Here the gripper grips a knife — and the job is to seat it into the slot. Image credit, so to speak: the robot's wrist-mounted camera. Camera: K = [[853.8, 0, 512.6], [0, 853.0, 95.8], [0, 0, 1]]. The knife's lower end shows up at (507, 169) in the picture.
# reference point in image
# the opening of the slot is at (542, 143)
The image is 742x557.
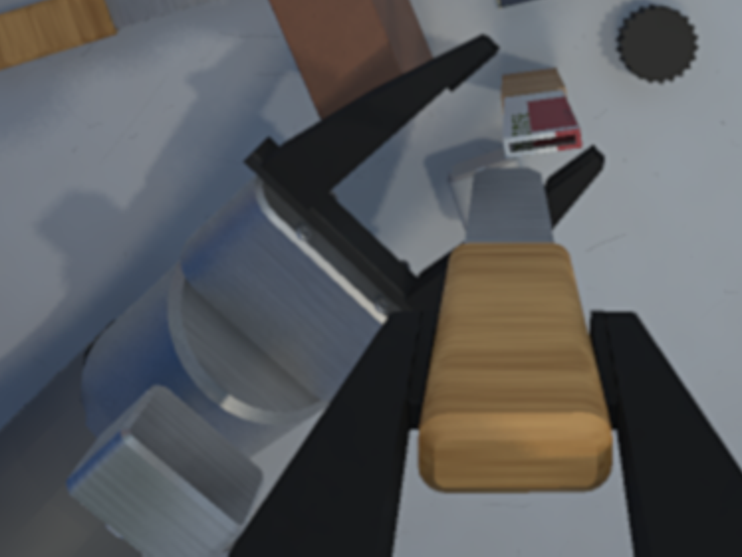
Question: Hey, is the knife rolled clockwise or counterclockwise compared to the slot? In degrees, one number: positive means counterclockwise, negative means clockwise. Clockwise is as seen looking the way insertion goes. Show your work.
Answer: Across its tip, its midline runs from (485, 169) to (529, 169)
Matched to the slot, that would run from (485, 172) to (529, 166)
So it's rolled about 8° clockwise
Answer: -8
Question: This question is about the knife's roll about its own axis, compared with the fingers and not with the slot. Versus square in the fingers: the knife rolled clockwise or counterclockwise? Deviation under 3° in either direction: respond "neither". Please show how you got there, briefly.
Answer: Across its tip, its midline runs from (485, 169) to (529, 169)
Square in the fingers, that would run from (485, 169) to (529, 169)
So it's rolled about 0°
Answer: neither
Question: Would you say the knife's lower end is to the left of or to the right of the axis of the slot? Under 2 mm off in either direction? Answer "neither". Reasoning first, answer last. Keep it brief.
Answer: Tip at (507, 169), slot at (542, 143)
Gap along the axis ≈ 2.9 mm
Pushed straight in, it lands at (507, 166)
Its miss has a component of 35.4 px left
Scale that way ≈ 3.72 px/mm
Offset = 35.4 / 3.72 = 9.5 mm
Answer: Left
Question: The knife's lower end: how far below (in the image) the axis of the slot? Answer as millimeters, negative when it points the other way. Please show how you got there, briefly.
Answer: Tip at (507, 169), slot at (542, 143)
Gap along the axis ≈ 2.9 mm
Pushed straight in, it lands at (507, 166)
Its miss has a component of 23.3 px toward the bottom of the picture
Scale that way ≈ 3.64 px/mm
Offset = 23.3 / 3.64 = 6.4 mm
Answer: 6.4
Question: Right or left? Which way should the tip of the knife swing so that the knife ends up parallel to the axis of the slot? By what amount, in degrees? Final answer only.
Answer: 0°
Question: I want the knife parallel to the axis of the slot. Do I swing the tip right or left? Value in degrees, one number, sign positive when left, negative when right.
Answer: 0
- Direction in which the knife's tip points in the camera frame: [-0.01, -0.15, 0.99]
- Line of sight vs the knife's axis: 13°
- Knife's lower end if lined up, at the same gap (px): (543, 145)
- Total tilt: 0°
